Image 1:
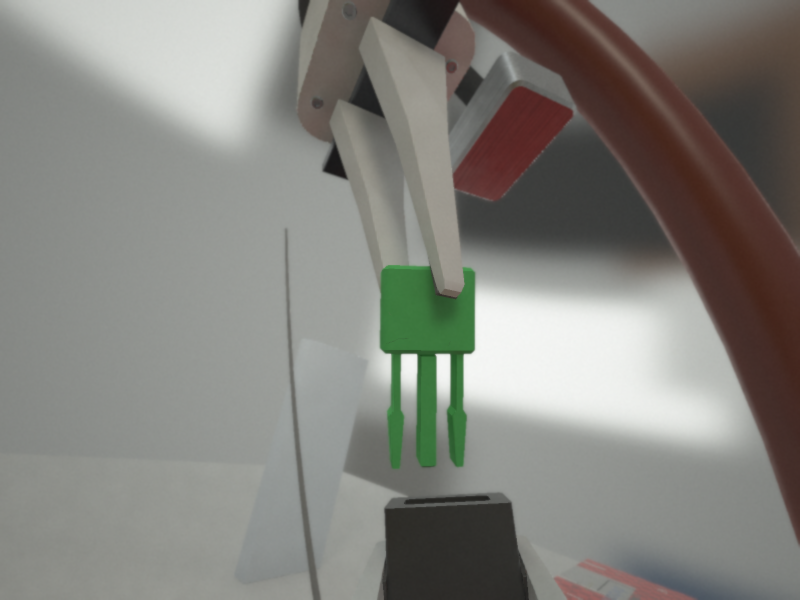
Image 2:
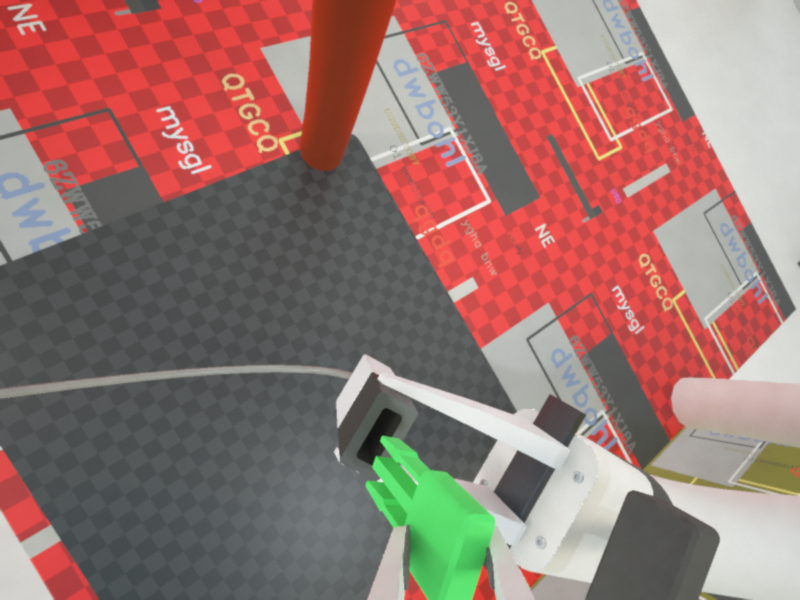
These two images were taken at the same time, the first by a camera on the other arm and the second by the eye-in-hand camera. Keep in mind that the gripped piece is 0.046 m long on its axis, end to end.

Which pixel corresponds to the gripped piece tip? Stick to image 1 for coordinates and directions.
(425, 462)
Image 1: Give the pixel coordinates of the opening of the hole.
(446, 499)
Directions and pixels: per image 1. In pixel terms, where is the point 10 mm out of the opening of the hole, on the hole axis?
(442, 453)
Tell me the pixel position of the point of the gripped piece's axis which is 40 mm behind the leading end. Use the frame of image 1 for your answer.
(427, 293)
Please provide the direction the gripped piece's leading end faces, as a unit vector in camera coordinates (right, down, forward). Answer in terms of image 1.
[-0.01, 1.00, -0.06]
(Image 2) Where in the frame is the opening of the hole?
(379, 436)
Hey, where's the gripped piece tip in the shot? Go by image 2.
(382, 462)
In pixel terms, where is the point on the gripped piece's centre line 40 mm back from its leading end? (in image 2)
(453, 548)
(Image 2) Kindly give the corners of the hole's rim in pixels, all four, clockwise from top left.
(384, 406), (404, 416), (374, 466), (354, 456)
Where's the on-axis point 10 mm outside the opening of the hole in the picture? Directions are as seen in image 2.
(383, 449)
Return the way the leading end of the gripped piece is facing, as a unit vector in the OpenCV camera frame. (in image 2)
[-0.44, -0.12, 0.89]
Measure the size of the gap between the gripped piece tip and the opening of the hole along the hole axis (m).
0.008 m
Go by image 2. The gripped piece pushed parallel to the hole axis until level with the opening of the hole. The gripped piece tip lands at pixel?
(379, 450)
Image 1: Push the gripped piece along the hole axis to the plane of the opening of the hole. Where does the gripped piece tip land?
(428, 502)
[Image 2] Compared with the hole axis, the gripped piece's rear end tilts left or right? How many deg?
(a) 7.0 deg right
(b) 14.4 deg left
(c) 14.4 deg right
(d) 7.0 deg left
c
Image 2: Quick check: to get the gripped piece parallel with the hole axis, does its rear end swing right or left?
Left
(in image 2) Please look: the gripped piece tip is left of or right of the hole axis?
Left
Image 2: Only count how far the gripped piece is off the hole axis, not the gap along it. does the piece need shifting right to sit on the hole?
yes
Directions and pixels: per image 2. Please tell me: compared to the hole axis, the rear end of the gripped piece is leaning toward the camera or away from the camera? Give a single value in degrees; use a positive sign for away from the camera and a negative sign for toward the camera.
7.5
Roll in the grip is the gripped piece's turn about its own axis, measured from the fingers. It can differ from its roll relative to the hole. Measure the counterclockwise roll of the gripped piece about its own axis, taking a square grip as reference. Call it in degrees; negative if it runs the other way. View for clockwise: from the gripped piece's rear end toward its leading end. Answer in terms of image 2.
-25.6
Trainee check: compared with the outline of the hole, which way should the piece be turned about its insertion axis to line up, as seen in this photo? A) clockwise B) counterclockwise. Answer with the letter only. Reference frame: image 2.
A
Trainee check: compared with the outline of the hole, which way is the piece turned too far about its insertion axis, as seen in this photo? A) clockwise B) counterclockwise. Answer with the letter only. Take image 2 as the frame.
B
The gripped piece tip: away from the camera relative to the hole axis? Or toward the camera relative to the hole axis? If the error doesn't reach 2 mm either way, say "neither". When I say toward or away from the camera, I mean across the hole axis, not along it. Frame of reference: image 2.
Away
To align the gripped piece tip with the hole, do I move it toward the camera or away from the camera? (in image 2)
Toward
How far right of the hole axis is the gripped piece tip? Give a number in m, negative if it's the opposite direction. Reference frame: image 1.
-0.004
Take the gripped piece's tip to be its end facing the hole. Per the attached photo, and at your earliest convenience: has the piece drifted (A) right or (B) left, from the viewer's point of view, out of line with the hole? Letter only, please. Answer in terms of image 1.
B
